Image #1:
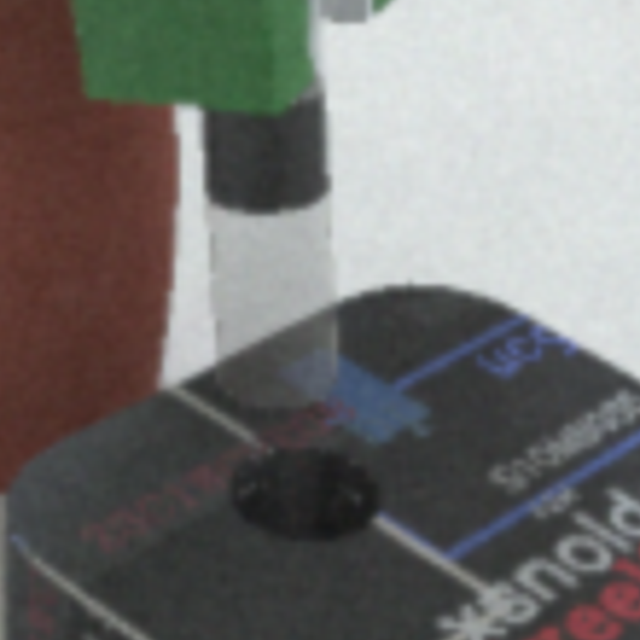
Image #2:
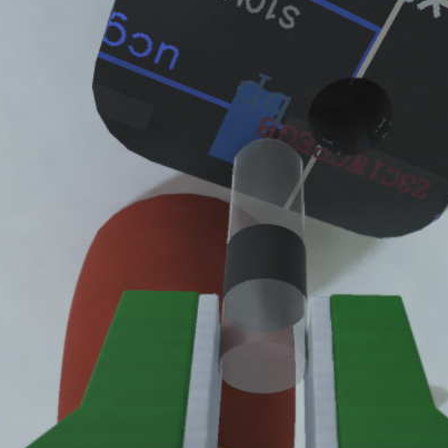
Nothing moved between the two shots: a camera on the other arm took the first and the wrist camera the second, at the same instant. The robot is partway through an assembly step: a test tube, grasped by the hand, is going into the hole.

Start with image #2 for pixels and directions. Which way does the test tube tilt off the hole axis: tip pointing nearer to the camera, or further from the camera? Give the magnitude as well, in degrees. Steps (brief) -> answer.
If it were straight, the test tube would be seen about 30° from end-on
It's seen about 39° from end-on
Its back end leans 39 - 30 = 9° further from the camera, so its tip points nearer to the camera
Final answer: 9 degrees nearer
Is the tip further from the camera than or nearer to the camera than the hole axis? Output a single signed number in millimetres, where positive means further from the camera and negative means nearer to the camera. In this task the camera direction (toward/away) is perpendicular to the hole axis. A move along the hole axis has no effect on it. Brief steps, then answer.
Image #2: tip at (268, 163), hole at (350, 117)
Image #1: tip at (278, 385), hole at (305, 493)
Let g be the gap along the axis, d the offset away from image #2's camera, and s the offset to the right in image #2
s ≈ -14.2 mm
In image #2 it looks 2.2 mm out along the axis: 0.48 g + 0.87 d + 0.12 s = 2.2
In image #1 it looks 9.5 mm out along the axis: 0.8 g + 0.02 d - 0.61 s = 9.5
Solving: g = 0.9 mm, d = 4.0 mm
Final answer: 4.0
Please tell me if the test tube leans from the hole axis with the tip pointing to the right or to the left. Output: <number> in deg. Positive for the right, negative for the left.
7
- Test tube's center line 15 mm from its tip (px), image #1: (270, 234)
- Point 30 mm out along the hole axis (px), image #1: (336, 195)
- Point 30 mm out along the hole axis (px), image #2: (389, 229)
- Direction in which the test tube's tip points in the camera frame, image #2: [-0.05, -0.73, 0.68]
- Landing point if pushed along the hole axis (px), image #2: (268, 160)
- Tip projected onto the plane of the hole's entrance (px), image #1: (277, 394)
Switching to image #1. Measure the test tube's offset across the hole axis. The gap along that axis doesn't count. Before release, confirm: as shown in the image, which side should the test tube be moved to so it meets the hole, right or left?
Right
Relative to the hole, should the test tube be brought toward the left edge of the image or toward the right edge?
It should be brought toward the right edge.
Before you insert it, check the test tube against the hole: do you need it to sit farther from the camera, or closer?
Closer
